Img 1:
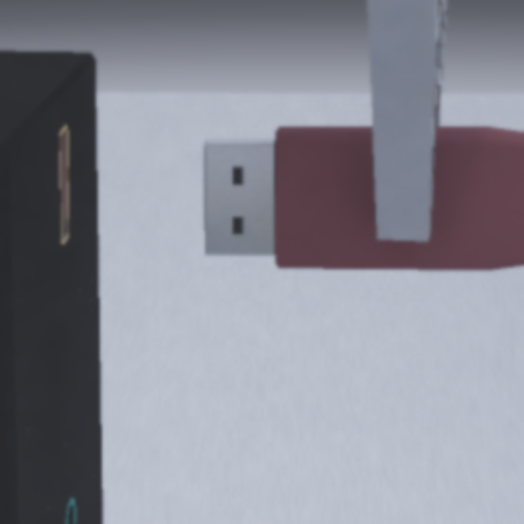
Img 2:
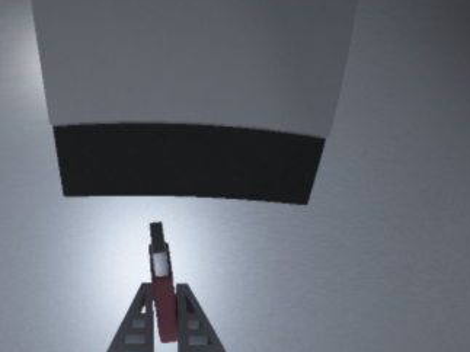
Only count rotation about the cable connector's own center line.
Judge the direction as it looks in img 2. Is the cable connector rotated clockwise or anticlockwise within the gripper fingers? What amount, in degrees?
anticlockwise, 3°
